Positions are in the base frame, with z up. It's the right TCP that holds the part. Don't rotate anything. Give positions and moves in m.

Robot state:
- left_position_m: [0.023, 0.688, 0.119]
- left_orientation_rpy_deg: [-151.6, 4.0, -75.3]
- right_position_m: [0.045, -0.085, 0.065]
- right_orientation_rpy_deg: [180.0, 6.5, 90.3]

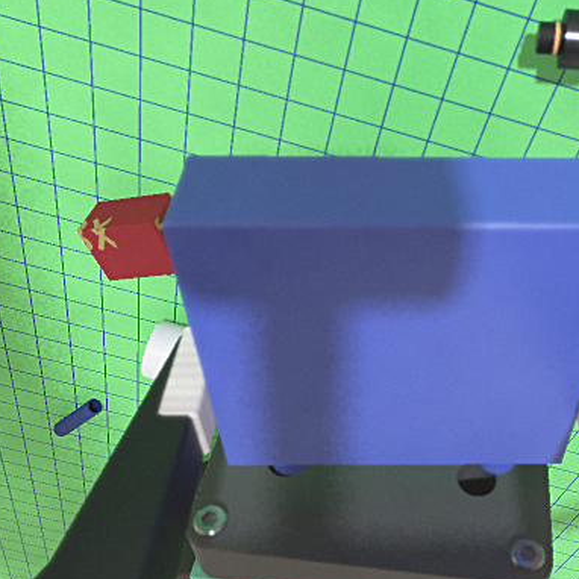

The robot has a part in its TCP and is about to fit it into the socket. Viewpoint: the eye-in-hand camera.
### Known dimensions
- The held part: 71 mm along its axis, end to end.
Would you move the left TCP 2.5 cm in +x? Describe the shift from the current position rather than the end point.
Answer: [0.025, 0.000, 0.000]
